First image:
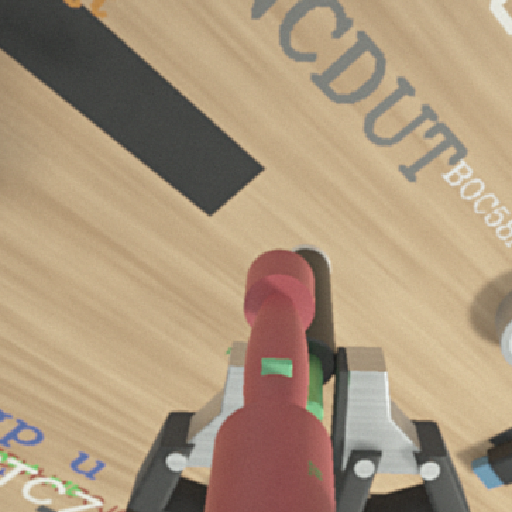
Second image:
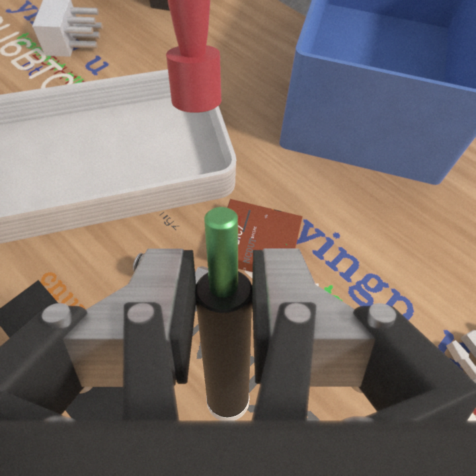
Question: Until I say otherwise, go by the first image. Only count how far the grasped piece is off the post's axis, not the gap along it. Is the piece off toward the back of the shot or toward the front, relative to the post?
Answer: Toward the front
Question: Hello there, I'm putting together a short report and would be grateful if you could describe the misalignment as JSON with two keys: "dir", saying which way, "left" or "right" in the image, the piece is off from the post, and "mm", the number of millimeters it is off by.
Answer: {"dir": "left", "mm": 6}
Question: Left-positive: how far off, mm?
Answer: 6 mm
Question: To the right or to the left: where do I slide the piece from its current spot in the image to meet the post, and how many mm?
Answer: To the right, 6 mm
